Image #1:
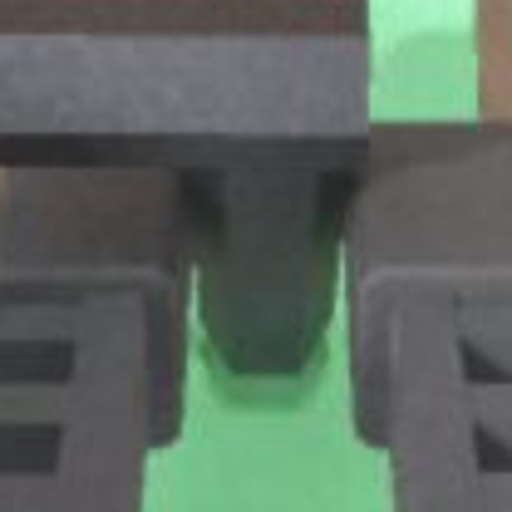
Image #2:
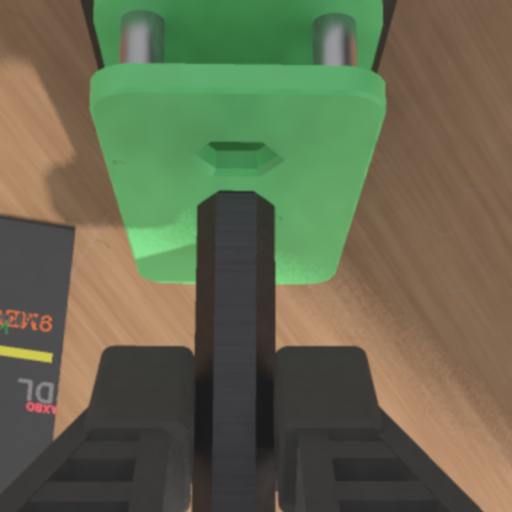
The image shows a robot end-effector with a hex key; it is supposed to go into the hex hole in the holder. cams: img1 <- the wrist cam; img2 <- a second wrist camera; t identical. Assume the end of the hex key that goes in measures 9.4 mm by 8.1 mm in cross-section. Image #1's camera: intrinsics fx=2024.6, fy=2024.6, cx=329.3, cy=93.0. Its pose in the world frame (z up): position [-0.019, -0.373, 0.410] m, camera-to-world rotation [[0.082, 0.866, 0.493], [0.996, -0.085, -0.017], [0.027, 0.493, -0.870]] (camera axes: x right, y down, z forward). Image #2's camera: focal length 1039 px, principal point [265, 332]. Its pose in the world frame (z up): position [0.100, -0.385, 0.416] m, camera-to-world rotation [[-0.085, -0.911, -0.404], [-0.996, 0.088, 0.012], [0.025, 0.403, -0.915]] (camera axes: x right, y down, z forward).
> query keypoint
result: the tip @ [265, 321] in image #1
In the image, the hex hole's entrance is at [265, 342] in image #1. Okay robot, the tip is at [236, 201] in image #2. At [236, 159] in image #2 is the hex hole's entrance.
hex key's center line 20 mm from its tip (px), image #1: [267, 228]
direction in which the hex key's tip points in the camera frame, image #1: [-0.04, 0.38, 0.92]
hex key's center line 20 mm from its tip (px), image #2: [234, 363]
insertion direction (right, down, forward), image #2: [0.00, -0.97, 0.24]
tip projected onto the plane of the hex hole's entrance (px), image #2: [236, 160]
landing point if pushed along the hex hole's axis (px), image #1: [265, 341]

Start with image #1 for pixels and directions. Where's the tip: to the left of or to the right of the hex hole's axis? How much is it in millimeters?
0.0 mm

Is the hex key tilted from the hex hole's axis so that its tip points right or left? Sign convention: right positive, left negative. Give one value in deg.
0
